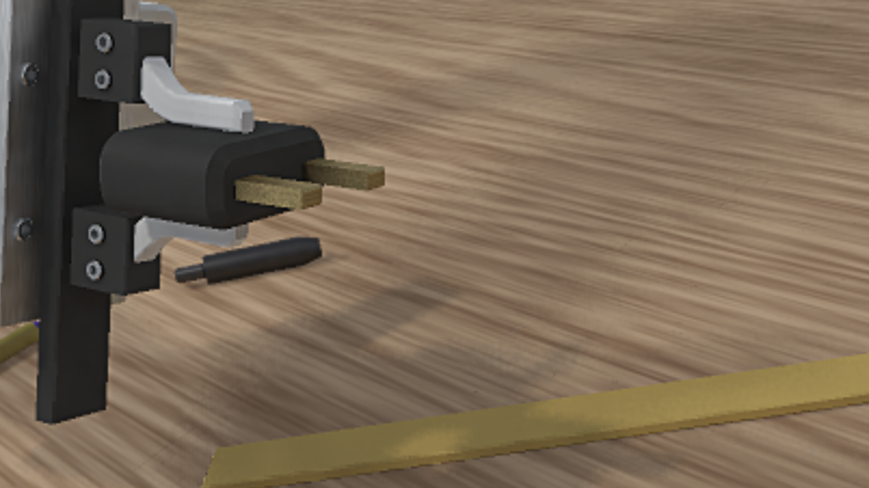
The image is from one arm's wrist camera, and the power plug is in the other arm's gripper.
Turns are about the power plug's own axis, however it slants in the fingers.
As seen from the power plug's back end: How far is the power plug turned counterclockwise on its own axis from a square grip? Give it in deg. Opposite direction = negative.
-5
